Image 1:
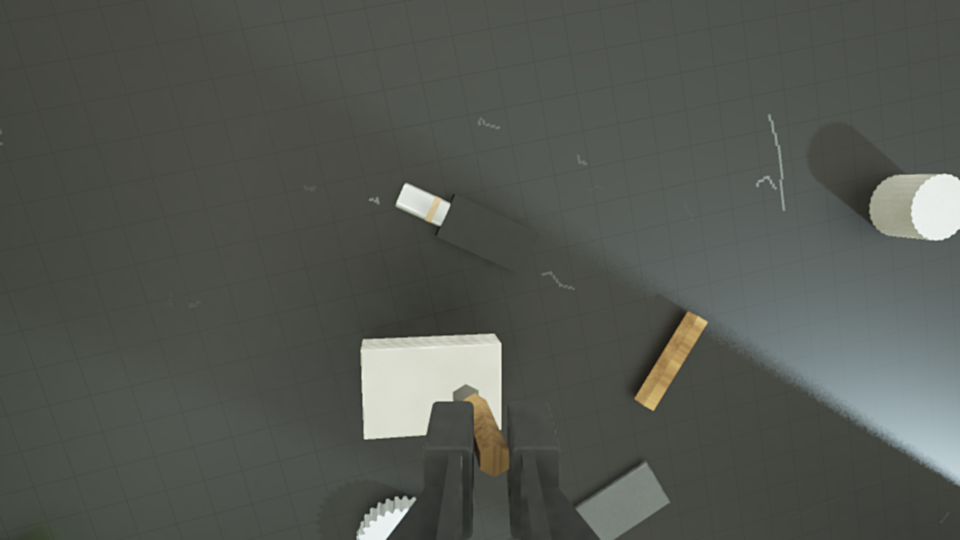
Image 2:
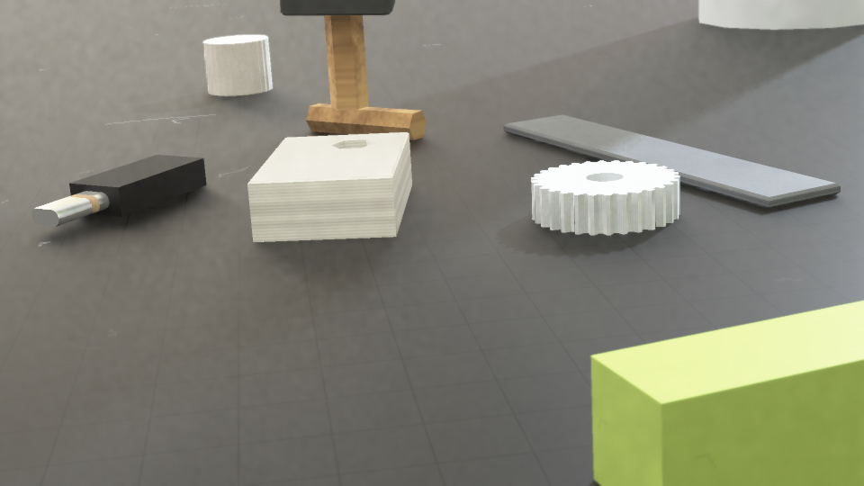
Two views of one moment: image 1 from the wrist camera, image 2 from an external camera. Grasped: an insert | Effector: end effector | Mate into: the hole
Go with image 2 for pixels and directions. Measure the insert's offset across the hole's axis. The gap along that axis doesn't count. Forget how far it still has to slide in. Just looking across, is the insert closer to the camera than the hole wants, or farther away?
farther away
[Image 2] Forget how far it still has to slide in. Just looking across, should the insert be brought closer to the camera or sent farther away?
closer
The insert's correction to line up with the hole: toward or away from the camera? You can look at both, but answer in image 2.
Toward
